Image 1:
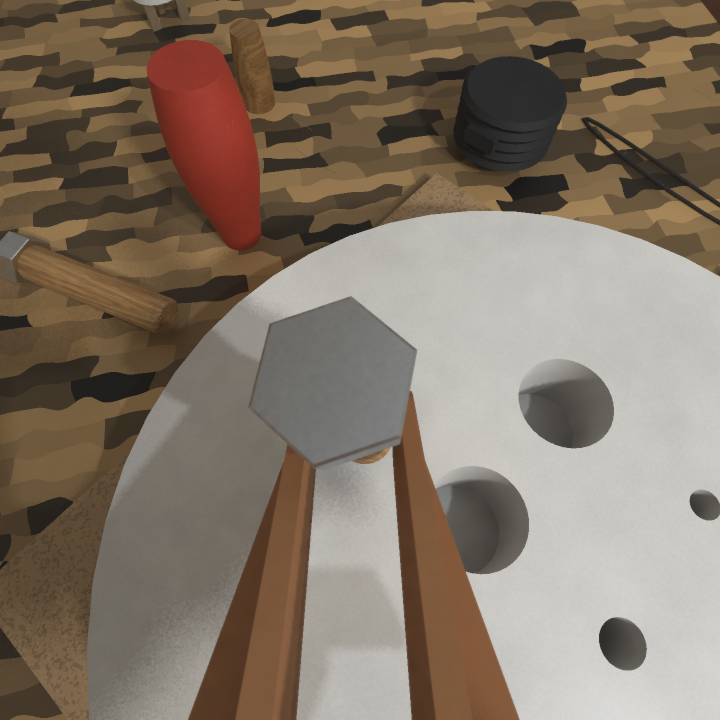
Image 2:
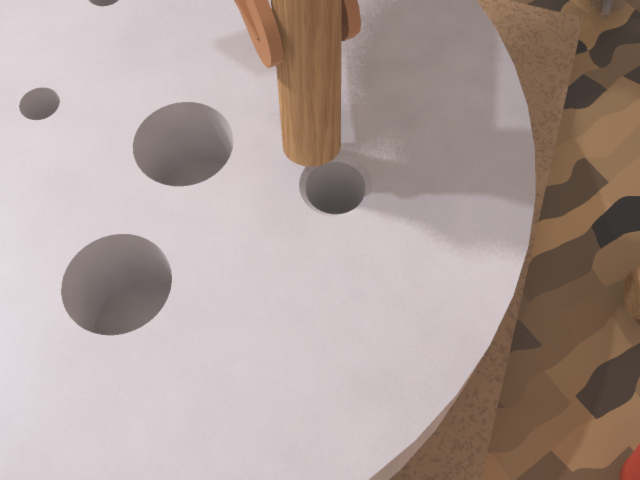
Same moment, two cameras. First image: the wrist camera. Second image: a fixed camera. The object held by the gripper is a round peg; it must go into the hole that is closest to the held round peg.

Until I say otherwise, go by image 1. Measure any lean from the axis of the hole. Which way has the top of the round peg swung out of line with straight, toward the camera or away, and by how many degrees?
Toward the camera, 10.4°
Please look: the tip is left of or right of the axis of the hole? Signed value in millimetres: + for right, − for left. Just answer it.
3.7
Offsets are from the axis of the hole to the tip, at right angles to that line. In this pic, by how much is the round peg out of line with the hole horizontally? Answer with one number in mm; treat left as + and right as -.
-3.7 mm
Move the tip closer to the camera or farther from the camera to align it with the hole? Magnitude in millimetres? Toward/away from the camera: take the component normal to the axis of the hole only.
farther, 10.9 mm
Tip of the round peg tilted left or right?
Right
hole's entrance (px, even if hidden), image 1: (354, 412)
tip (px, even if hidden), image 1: (365, 435)
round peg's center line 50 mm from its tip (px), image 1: (354, 416)
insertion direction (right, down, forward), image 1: [0.00, 0.41, 0.91]
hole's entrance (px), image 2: (335, 184)
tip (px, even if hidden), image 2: (311, 148)
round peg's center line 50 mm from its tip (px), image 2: (307, 19)
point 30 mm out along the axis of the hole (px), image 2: (336, 133)
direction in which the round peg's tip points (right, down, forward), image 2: [0.02, 0.60, 0.80]
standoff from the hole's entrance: 9.0 mm
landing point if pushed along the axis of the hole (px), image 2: (312, 162)
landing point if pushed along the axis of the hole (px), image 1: (364, 442)
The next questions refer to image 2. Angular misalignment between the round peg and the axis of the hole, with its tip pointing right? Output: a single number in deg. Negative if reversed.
0.7
